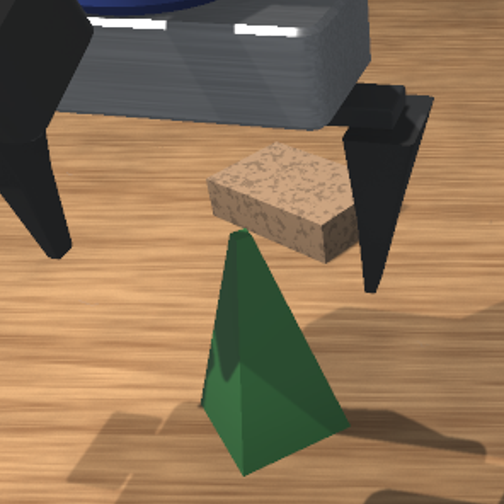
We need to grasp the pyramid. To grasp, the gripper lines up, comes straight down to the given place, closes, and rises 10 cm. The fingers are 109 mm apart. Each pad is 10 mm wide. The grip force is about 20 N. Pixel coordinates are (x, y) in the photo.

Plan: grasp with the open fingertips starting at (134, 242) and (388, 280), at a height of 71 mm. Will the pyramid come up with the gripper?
No.
